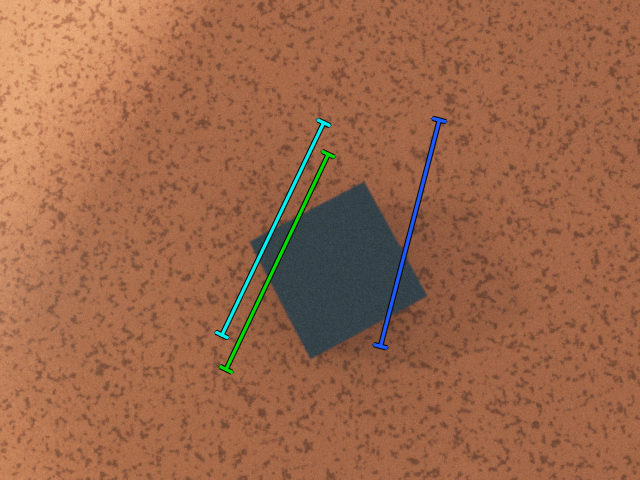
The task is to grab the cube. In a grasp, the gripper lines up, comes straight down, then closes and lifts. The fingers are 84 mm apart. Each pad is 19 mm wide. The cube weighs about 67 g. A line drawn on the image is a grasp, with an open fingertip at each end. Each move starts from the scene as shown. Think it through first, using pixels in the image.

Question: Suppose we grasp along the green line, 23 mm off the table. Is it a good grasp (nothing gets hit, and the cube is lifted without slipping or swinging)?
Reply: Open fingertips: [226, 369] and [328, 154]
Way in: clear.
The fingers overlap it by 19 mm from their tips.
They meet a corner or a slope.
That's too steep for friction to hold.
Answer: No

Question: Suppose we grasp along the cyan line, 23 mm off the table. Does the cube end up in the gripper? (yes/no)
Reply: Open fingertips: [221, 335] and [323, 122]
Way in: clear.
The fingers overlap it by 19 mm from their tips.
They meet a corner or a slope.
That's too steep for friction to hold.
Answer: no
